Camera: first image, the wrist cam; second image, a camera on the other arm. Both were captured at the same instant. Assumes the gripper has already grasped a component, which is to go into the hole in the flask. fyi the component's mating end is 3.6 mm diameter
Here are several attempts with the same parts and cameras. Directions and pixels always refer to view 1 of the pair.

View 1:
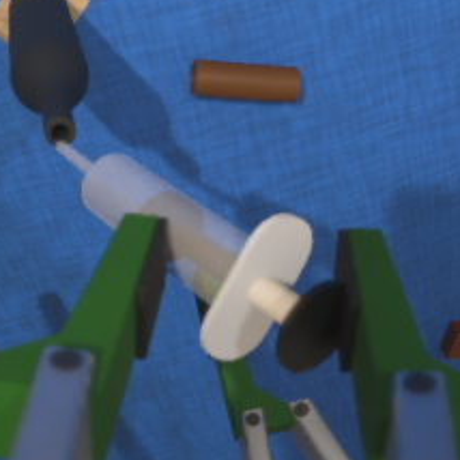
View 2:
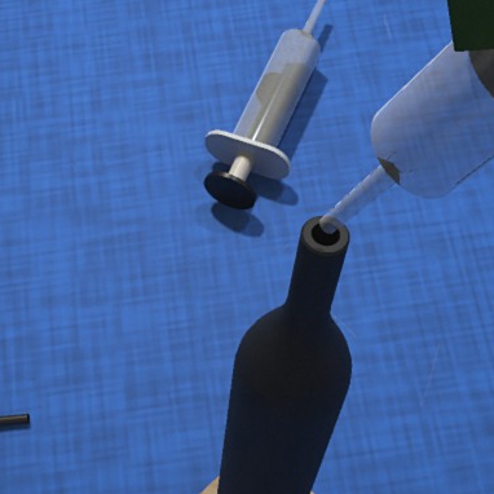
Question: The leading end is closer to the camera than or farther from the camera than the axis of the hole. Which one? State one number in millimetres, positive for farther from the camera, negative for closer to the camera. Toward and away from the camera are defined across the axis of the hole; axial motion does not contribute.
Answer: 2

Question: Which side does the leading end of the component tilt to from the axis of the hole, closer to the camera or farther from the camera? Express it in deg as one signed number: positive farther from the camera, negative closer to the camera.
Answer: -6
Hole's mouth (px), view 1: (60, 132)
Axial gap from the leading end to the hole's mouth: 5 mm

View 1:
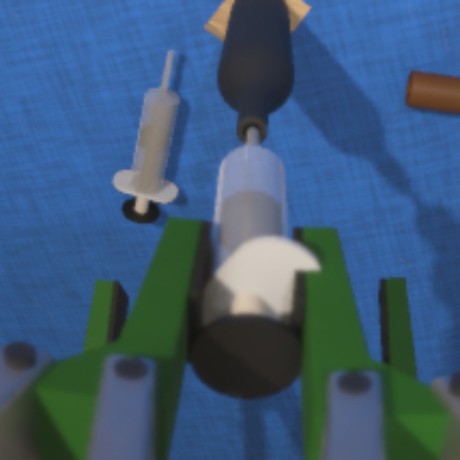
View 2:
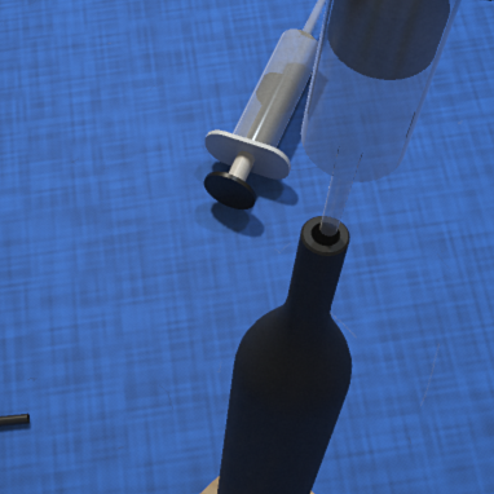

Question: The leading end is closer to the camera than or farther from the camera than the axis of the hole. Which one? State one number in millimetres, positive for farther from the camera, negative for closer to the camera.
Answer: 0

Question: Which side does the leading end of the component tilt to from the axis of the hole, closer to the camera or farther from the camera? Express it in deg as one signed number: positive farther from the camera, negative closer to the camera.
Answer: -4
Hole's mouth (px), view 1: (252, 131)
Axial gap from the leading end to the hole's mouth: 1 mm
